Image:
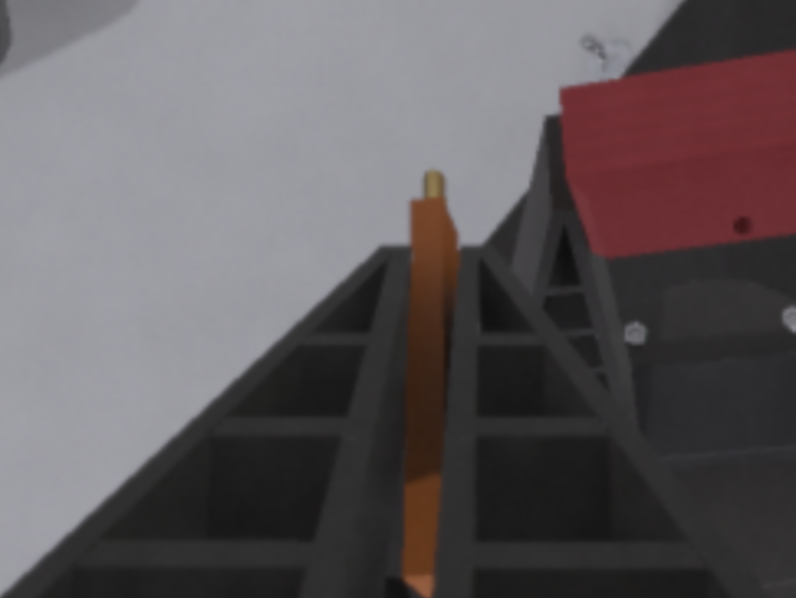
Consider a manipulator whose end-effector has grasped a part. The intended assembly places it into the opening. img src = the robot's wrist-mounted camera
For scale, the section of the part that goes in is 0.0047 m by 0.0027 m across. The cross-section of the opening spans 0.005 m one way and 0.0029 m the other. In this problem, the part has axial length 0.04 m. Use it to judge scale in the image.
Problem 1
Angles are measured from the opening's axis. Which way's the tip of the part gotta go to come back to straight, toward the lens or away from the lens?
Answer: Away

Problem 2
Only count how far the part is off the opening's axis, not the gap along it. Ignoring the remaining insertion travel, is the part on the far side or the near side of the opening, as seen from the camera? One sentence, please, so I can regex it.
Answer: It is on the near side.

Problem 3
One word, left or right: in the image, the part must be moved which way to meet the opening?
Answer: right
